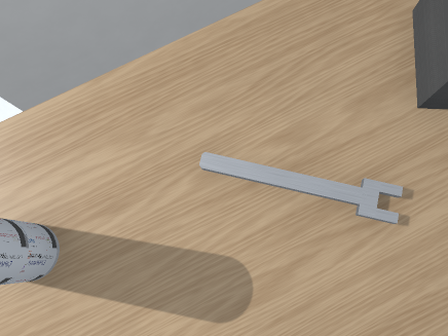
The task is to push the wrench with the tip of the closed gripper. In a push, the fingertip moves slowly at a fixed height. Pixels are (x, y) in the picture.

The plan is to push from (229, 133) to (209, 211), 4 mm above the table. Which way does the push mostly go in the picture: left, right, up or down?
down

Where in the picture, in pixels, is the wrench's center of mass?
(307, 184)

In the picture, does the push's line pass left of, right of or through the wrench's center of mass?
Left of it

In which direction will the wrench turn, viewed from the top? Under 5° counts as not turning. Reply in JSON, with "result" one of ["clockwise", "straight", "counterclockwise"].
{"result": "counterclockwise"}
